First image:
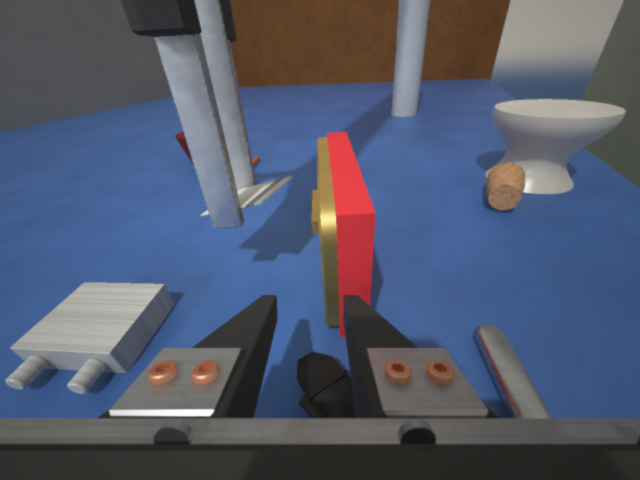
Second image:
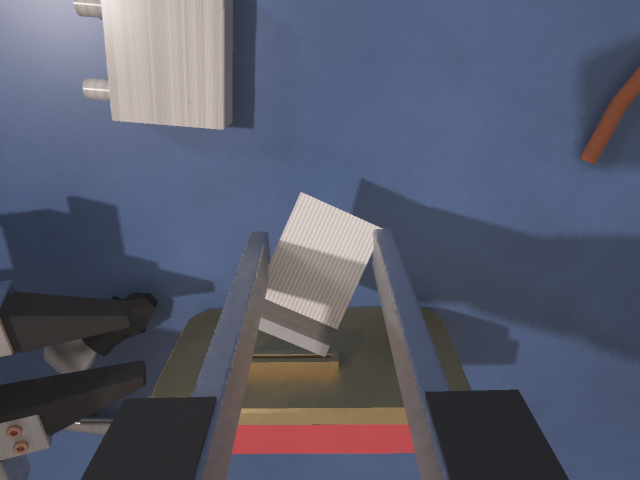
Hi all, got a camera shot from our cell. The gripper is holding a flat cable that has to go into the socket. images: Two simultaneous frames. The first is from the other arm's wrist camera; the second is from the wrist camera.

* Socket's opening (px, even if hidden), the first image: (312, 209)
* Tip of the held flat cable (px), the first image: (277, 188)
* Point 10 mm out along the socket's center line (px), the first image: (293, 211)
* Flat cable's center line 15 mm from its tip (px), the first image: (255, 193)
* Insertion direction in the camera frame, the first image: [1.00, -0.05, -0.03]
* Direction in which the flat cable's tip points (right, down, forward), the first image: [0.83, -0.07, -0.55]
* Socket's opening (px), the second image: (290, 356)
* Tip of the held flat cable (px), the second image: (284, 339)
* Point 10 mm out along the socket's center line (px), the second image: (289, 333)
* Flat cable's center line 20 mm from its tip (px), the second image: (309, 284)
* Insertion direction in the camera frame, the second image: [0.02, 0.92, 0.39]
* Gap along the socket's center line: 16.4 mm
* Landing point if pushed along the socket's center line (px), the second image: (286, 380)
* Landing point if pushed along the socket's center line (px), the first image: (310, 186)
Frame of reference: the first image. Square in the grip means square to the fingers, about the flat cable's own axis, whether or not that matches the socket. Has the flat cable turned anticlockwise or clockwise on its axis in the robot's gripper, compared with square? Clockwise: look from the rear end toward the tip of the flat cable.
Anticlockwise
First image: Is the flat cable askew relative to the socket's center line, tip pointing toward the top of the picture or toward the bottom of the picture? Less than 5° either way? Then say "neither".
Up
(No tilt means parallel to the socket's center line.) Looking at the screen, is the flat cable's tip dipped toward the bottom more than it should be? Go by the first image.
No
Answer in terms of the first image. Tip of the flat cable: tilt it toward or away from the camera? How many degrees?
Away, 31°
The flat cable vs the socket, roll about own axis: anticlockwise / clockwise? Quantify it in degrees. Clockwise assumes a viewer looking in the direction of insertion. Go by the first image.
1° anticlockwise
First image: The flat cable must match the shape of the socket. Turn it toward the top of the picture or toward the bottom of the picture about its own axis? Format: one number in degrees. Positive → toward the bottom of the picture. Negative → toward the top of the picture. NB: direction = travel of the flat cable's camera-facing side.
1
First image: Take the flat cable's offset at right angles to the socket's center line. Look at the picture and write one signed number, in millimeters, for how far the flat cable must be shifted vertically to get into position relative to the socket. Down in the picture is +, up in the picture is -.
+11.5 mm
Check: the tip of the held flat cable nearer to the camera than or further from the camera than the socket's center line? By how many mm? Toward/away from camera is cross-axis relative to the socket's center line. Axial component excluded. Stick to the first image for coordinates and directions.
6.0 mm nearer
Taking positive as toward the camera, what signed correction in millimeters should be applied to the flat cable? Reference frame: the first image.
-6.0 mm
